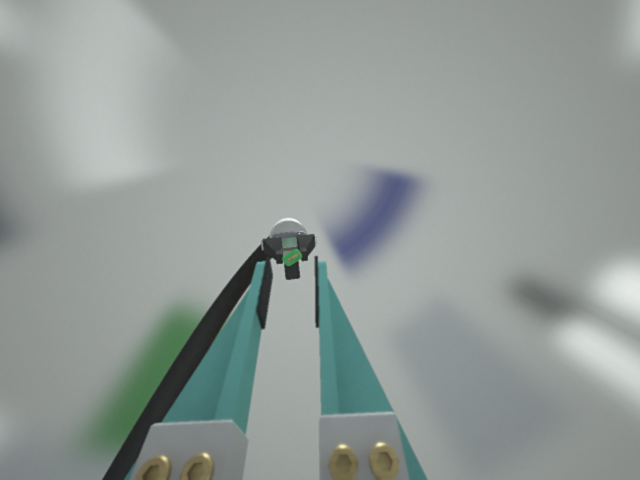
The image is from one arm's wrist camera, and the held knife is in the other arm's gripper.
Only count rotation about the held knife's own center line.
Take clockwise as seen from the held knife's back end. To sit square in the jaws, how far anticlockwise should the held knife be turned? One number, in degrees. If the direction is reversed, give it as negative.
25.9
